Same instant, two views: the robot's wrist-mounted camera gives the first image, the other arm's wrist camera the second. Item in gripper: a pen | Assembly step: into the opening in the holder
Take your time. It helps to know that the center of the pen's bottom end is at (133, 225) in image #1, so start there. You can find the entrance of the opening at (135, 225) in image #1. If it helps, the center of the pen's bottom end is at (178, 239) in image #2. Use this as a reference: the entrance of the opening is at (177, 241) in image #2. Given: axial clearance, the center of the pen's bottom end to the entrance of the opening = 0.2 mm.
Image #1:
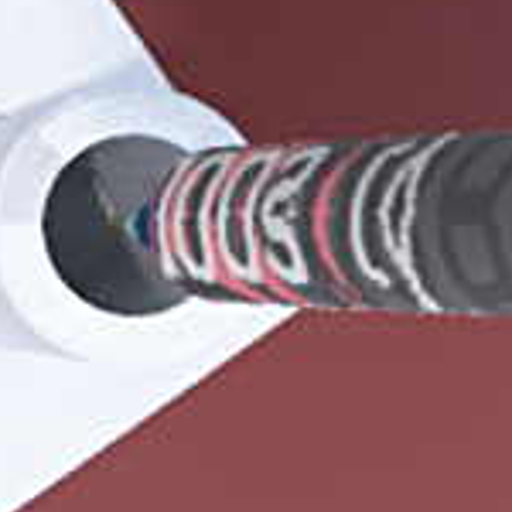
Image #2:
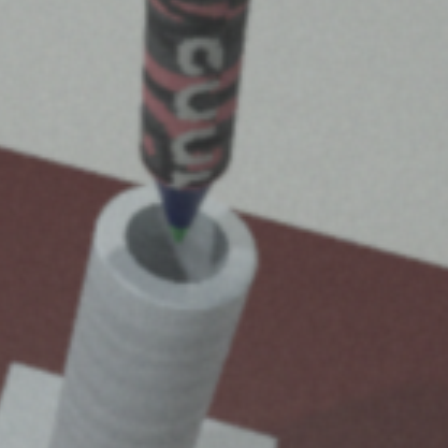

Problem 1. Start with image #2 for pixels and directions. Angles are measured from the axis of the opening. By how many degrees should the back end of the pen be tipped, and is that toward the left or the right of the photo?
6°, toward the right.
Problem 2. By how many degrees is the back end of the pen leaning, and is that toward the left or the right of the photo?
6°, toward the left.
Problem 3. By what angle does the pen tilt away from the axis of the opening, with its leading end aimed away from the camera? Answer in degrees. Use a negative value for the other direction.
9
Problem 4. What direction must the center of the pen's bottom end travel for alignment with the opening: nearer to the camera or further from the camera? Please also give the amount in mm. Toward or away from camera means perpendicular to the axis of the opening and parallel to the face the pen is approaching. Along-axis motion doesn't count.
0.1 mm nearer
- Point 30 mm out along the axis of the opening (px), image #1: (246, 216)
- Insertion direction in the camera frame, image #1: [-0.36, 0.01, 0.93]
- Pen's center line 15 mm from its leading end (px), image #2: (186, 138)
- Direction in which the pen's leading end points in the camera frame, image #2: [0.02, 0.71, 0.71]
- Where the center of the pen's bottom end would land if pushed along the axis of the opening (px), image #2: (178, 241)
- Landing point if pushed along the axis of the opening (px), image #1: (132, 225)
